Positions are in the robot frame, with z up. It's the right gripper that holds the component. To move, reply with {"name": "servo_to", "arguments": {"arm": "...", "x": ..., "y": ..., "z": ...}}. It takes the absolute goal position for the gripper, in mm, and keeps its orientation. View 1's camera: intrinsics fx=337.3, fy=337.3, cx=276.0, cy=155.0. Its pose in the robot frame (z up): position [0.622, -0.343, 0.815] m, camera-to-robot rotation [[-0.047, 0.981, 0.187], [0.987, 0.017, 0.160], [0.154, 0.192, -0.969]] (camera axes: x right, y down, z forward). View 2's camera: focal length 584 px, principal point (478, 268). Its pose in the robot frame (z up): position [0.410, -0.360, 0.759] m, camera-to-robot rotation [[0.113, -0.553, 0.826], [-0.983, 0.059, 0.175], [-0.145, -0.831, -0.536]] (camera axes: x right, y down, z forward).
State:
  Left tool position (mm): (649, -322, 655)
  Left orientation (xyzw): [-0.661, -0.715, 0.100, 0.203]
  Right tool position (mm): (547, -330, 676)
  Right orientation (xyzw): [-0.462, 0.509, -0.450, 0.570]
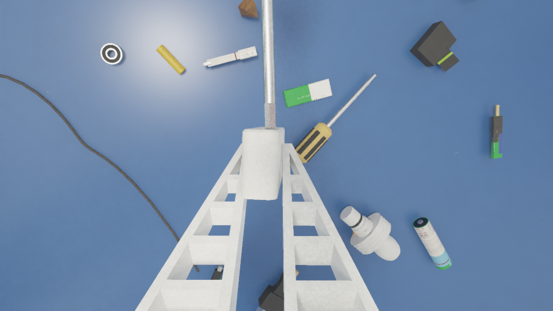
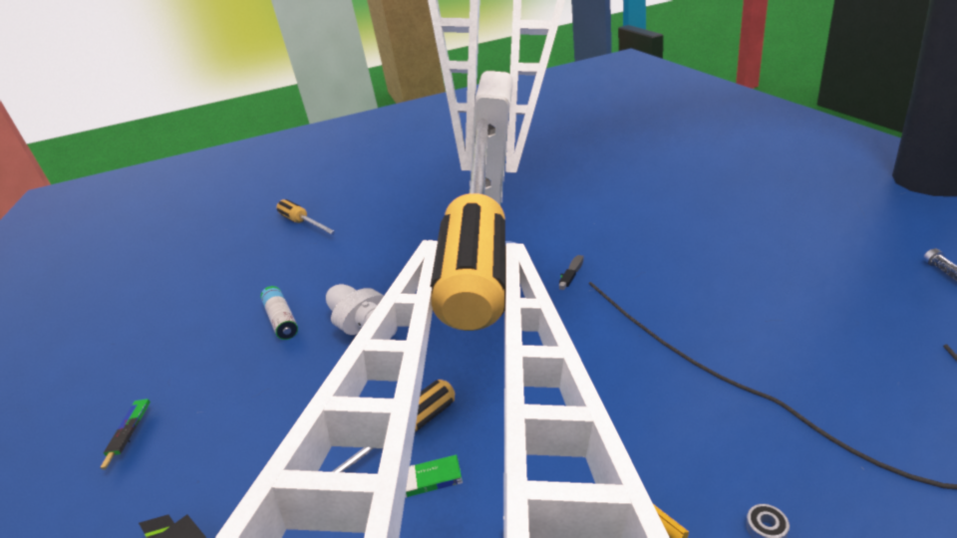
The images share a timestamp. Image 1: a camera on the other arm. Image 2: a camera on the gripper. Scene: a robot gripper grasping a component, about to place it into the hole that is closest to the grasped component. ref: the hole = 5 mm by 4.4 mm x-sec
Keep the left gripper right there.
{"name": "servo_to", "arguments": {"arm": "left", "x": 649, "y": -322, "z": 655}}
